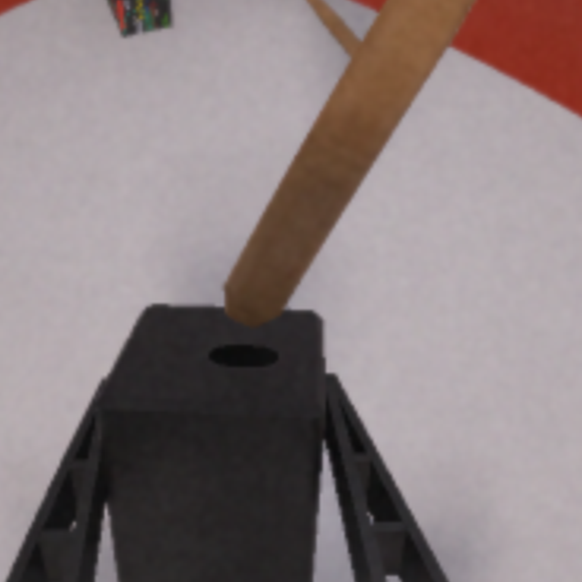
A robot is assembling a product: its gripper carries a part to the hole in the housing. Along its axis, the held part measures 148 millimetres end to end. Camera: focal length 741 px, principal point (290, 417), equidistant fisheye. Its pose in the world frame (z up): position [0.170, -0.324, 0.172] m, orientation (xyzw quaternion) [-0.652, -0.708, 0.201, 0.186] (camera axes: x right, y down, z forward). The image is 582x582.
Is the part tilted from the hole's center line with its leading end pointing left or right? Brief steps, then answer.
Leading end at (242, 316)
50 mm back along its center line: (399, 52)
If it were straight, that would be at (249, 7)
The difference has a component of 147.1 px right
At about 7.03 px/mm, that's 147.1 / 7.03 = 20.9 mm
Its tail end leans asin(20.9 / 50) = 25° that way, so its leading end points left
So: left
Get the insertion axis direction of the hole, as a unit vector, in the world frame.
[0.46, 0.00, -0.89]
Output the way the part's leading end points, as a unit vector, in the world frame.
[0.31, -0.44, -0.85]
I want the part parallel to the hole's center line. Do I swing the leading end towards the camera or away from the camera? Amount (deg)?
11° towards
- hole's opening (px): (243, 355)
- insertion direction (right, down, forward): [-0.04, 0.86, 0.51]
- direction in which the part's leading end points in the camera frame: [-0.46, 0.67, 0.58]
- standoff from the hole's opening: 7.2 mm
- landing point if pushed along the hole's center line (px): (242, 355)
